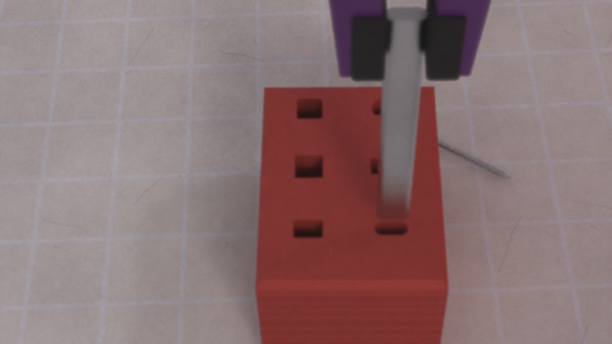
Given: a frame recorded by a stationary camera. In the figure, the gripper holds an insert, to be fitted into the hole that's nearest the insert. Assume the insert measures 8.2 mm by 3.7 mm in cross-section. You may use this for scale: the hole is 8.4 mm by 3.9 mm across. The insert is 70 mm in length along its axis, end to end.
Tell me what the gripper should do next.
It's lined up and straight, so push it straight in.
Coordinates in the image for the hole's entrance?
(391, 228)
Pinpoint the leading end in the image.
(392, 213)
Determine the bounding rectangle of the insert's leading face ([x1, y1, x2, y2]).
[376, 207, 409, 220]
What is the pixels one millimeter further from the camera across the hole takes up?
3.3
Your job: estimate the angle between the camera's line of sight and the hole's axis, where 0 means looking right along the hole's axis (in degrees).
33.4
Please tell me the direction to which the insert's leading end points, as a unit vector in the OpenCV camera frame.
[0.02, 0.59, 0.81]
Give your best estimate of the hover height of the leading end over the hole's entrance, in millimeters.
6.6
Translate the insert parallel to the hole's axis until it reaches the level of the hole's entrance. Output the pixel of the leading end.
(391, 228)
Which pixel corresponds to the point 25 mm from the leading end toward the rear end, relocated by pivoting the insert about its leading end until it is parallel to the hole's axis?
(396, 152)
